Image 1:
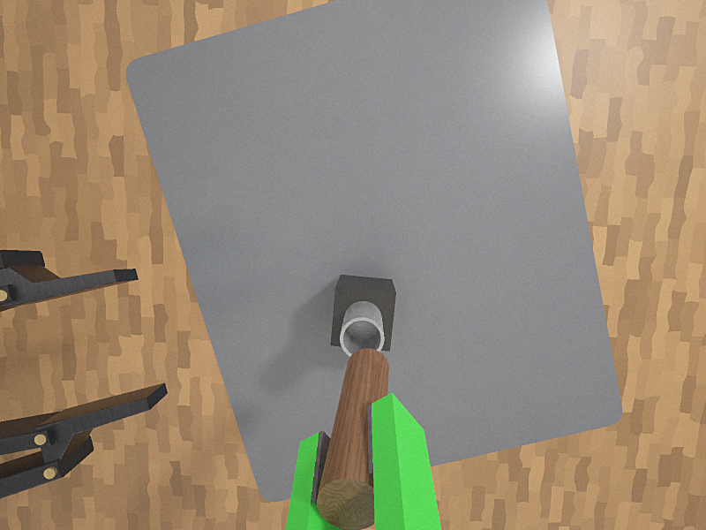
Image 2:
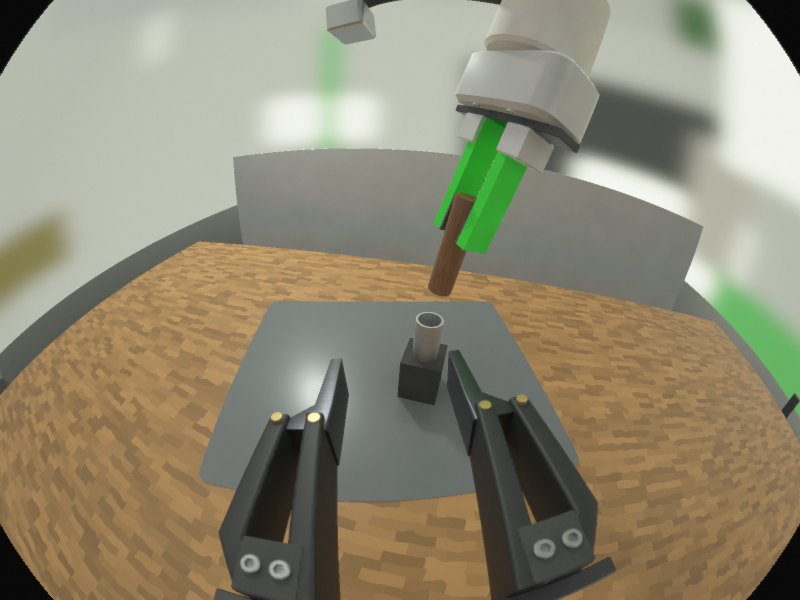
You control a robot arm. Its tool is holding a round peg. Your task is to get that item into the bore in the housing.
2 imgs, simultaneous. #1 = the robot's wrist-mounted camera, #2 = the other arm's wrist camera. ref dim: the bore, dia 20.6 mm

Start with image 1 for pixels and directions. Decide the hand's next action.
Tilt the round peg's rear end 4° right and 9° toward the camera, pivoting on its tip. Shift the round peg 0.0034 m left and 0.0045 m toward the camera. Then push it straight in.
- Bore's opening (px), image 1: (362, 338)
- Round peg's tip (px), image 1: (368, 367)
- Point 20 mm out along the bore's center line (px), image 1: (361, 351)
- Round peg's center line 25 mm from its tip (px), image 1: (363, 398)
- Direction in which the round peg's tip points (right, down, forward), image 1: [0.09, -0.30, 0.95]
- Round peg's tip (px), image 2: (439, 288)
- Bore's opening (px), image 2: (429, 319)
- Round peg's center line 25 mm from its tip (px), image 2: (448, 262)
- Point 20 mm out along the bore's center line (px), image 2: (432, 299)
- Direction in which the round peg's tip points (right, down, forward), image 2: [-0.20, 0.78, 0.59]
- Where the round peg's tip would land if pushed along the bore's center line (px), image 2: (435, 318)
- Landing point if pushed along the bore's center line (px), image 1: (368, 347)

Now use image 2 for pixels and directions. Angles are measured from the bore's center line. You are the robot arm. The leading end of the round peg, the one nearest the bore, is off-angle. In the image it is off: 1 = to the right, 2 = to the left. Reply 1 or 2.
2

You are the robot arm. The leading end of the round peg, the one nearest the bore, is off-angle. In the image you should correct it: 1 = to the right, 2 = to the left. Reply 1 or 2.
1
